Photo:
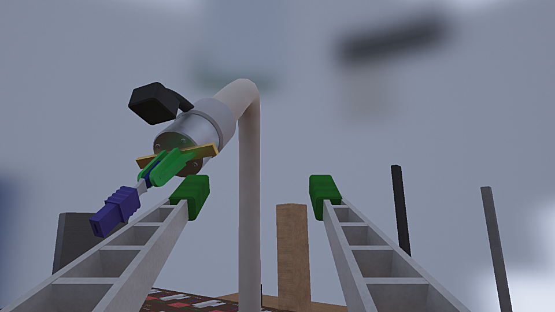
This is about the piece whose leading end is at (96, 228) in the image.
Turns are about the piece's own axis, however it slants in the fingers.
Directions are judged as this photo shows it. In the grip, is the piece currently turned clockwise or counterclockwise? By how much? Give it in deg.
clockwise, 19.4°
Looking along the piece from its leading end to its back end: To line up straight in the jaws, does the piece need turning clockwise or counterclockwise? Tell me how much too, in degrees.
counterclockwise, 19.4°
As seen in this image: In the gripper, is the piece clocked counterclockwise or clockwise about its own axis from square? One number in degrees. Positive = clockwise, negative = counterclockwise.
19.4
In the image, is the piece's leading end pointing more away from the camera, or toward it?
toward
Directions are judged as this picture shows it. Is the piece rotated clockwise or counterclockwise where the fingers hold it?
clockwise
